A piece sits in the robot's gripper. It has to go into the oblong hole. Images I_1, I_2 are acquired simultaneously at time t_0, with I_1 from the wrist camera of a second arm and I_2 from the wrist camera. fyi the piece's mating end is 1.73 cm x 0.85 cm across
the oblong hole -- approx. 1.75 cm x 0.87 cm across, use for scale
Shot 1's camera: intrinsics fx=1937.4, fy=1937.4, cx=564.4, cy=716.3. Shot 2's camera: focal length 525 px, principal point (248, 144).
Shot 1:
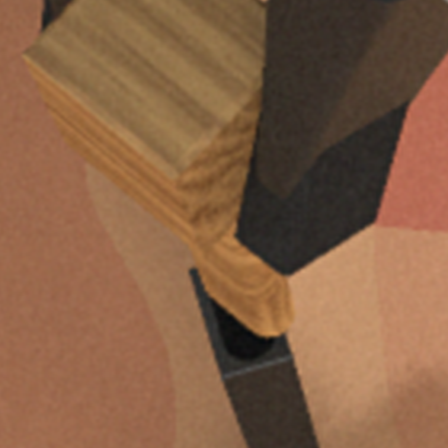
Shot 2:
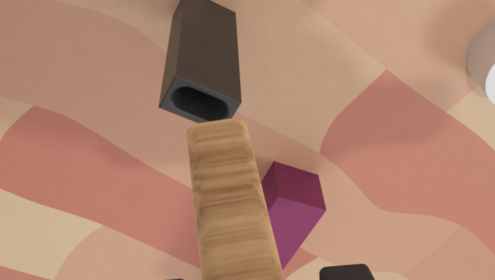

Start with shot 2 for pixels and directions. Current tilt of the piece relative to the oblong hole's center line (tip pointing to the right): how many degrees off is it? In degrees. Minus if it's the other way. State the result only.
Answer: -7
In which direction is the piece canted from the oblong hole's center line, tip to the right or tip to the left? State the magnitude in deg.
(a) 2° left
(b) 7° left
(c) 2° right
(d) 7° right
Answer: b
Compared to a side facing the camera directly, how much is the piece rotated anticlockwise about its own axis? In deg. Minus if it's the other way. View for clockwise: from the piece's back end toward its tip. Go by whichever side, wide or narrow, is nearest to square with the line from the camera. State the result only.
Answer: -2
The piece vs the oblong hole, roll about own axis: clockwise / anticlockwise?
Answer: anticlockwise
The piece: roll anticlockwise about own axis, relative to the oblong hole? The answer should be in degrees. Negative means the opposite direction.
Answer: 32
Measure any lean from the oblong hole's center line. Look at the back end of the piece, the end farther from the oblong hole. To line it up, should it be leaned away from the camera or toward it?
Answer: Toward it
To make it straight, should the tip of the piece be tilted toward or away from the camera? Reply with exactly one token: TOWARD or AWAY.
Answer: AWAY
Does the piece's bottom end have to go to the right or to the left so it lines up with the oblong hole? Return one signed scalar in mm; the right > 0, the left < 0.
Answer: -5.1
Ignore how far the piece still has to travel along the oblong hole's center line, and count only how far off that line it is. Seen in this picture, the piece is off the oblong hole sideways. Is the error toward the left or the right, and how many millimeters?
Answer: Toward the right, 5.1 mm
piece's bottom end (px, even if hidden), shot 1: (249, 296)
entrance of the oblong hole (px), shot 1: (240, 312)
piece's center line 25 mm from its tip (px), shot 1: (230, 239)
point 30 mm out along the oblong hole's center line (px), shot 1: (211, 225)
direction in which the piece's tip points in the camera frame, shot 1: [-0.04, 0.13, 0.99]
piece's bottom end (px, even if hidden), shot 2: (216, 131)
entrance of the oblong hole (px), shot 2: (200, 105)
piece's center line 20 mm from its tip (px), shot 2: (225, 181)
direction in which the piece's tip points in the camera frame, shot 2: [-0.16, -0.66, 0.73]
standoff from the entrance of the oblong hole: 13.0 mm
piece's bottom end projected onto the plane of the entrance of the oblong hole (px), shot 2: (216, 105)
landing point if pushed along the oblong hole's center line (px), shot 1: (260, 331)
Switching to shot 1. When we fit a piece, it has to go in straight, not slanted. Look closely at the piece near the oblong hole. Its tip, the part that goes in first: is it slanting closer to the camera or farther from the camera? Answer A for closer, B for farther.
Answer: B
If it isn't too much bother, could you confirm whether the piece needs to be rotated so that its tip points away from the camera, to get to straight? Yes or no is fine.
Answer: No
